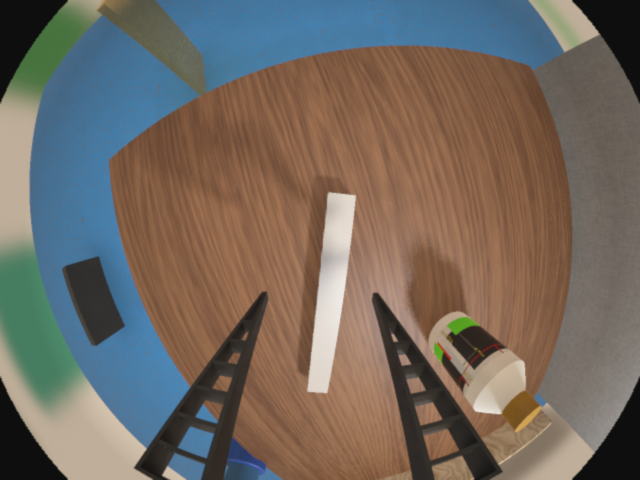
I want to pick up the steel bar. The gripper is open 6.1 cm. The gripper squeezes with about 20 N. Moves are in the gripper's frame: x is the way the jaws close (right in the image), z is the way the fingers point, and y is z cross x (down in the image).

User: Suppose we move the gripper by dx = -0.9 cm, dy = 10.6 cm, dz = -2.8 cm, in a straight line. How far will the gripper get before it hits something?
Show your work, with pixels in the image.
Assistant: Path of the gripper's tip: (320, 297) to (308, 413)
Height above the table: 8.2 cm to 8.2 cm
Nothing is in the way.
Answer: All the way
